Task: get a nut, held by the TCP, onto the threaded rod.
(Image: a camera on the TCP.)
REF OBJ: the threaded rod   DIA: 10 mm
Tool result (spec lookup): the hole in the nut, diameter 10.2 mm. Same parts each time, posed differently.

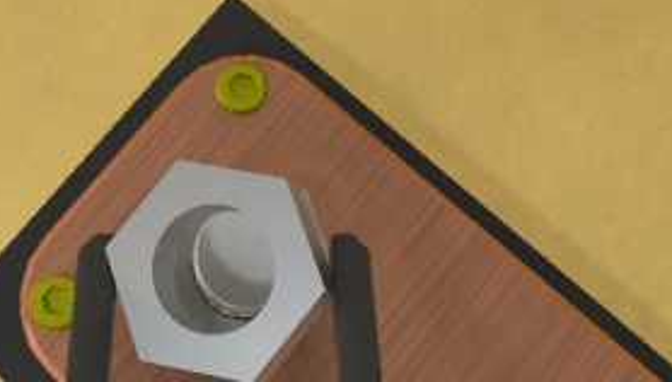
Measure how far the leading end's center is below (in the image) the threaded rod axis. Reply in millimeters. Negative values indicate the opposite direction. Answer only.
2
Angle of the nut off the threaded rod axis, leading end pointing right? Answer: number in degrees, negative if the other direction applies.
11

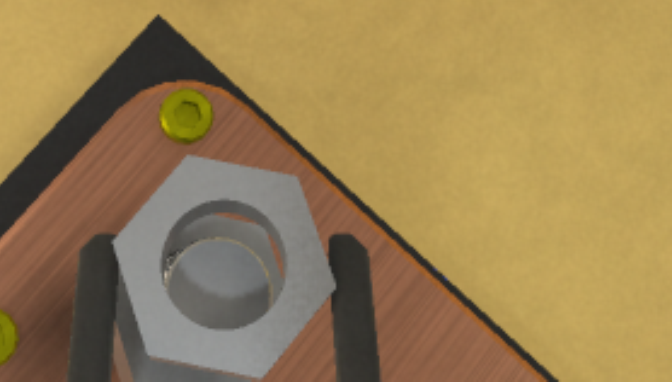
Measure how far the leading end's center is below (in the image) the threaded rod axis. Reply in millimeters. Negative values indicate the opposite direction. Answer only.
-1
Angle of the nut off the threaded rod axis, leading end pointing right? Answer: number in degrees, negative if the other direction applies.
11

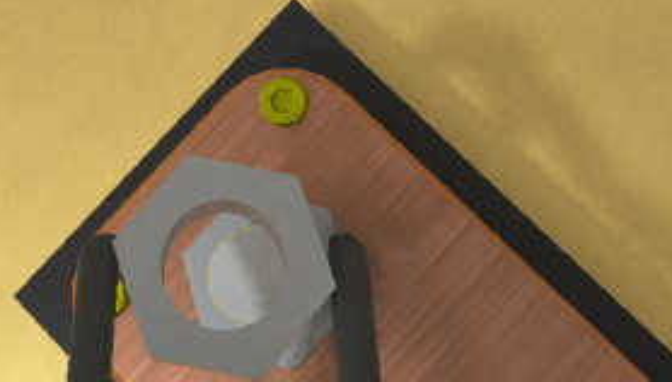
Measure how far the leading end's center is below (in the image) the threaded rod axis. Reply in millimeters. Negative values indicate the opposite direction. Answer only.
0
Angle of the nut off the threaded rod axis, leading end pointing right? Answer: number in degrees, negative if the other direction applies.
-9
